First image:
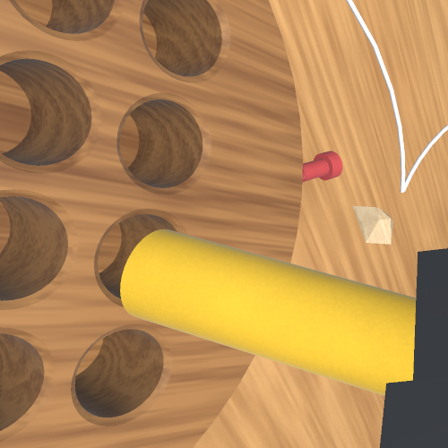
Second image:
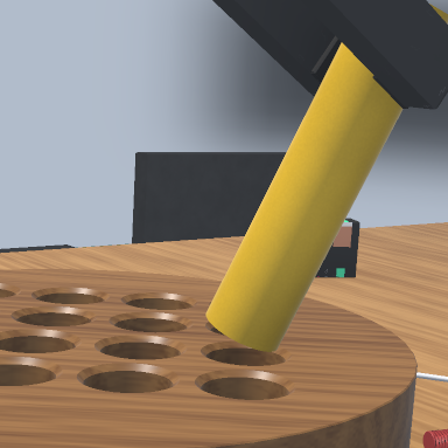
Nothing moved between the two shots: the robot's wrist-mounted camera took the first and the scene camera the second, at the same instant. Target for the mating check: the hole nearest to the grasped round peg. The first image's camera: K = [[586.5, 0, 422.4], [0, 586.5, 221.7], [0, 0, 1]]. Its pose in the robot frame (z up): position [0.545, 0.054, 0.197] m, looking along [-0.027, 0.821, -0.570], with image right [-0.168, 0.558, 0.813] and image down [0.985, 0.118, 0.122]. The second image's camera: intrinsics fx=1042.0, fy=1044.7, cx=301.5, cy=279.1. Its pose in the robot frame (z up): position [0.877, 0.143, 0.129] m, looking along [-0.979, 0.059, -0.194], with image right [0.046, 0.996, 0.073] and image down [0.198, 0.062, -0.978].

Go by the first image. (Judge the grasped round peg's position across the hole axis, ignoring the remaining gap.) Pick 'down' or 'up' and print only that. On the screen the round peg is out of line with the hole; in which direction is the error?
down

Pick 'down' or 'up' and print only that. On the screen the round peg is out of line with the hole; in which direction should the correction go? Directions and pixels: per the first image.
up

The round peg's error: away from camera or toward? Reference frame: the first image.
Toward the camera.

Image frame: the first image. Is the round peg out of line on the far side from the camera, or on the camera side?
On the camera side, 1 mm.

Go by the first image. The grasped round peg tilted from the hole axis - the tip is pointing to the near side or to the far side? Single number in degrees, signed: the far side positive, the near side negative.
-23
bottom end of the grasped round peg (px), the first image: (154, 273)
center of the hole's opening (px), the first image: (146, 259)
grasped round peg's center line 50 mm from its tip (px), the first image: (324, 323)
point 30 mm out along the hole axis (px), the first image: (211, 278)
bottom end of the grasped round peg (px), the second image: (242, 330)
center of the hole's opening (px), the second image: (246, 353)
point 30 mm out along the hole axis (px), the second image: (252, 258)
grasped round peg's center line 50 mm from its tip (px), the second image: (315, 186)
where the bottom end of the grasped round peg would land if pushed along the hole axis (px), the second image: (240, 355)
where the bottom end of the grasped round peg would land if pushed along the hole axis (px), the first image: (138, 268)

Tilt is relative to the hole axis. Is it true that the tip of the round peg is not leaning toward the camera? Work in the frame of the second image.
Yes

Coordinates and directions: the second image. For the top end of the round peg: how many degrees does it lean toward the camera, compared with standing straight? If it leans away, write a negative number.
+5°

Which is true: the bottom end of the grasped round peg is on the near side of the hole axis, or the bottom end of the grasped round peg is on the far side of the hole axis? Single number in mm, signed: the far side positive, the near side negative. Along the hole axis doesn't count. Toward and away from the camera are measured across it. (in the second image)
-3
